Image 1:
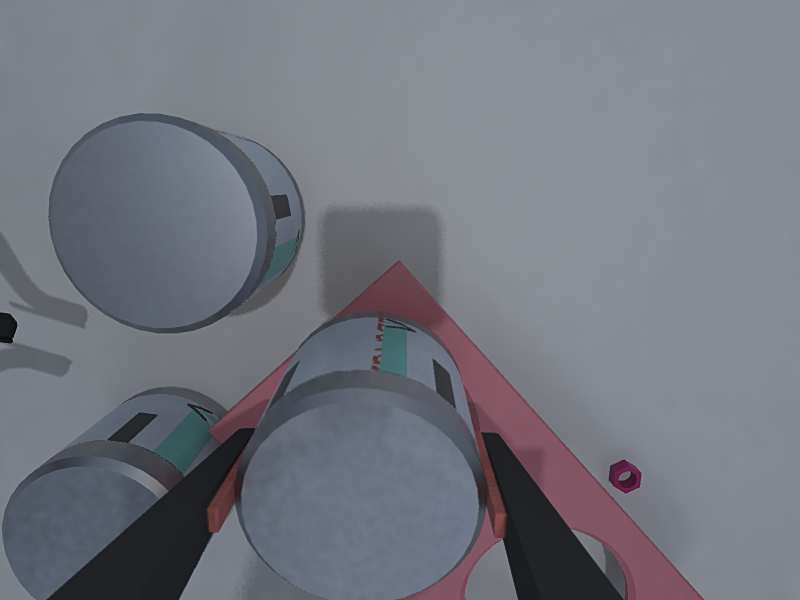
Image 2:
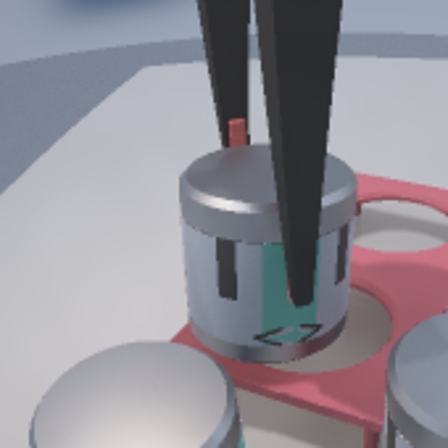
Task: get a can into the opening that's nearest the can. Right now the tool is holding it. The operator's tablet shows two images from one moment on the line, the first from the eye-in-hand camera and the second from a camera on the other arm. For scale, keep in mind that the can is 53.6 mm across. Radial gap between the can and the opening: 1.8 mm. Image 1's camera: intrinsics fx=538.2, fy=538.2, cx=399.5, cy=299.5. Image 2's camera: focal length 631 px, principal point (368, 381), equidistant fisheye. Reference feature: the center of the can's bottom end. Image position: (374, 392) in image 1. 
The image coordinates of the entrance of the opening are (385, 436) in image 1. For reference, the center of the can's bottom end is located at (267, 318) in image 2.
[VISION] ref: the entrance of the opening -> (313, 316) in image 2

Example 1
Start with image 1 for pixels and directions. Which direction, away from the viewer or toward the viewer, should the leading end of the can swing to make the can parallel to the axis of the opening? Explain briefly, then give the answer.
If it were straight, the can would be seen about 22° from end-on
It's seen about 27° from end-on
Its rear end leans 27 - 22 = 5° away from the viewer, so its leading end points toward the viewer
Final answer: Away

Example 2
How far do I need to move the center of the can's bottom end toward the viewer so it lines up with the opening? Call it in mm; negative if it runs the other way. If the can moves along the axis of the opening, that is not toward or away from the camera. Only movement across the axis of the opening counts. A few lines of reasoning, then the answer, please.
Image 1: leading end at (374, 392), opening at (385, 436)
Image 2: leading end at (267, 318), opening at (313, 316)
Let g be the gap along the axis, d the offset away from image 1's camera, and s the offset to the right in image 1
s ≈ -5.2 mm
In image 1 it looks -12.8 mm out along the axis: 0.44 g + 0.9 d + 0.03 s = -12.8
In image 2 it looks 0.2 mm out along the axis: 0.81 g + 0.14 d + 0.57 s = 0.2
Solving: g = 6.9 mm, d = -17.4 mm
Final answer: -17.4

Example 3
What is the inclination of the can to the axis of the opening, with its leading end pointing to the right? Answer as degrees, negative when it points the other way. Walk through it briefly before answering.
Leading end at (374, 392)
50 mm back along its center line: (361, 496)
If it were straight, that would be at (360, 479)
The difference has a component of 2.2 px to the right
At about 4.65 px/mm, that's 2.2 / 4.65 = 0.5 mm
Its rear end leans asin(0.5 / 50) = 1° that way, so its leading end points to the left
Final answer: -1
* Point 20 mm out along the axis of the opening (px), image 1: (383, 468)
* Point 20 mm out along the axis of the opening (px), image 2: (311, 269)
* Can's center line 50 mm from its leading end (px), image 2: (268, 182)
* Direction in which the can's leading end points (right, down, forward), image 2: [-0.09, 0.76, 0.64]
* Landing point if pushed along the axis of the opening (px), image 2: (269, 334)
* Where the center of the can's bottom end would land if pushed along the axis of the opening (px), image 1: (375, 384)

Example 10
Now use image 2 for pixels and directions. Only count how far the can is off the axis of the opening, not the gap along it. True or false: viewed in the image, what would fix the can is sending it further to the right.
True

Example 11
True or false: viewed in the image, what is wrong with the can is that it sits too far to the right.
False
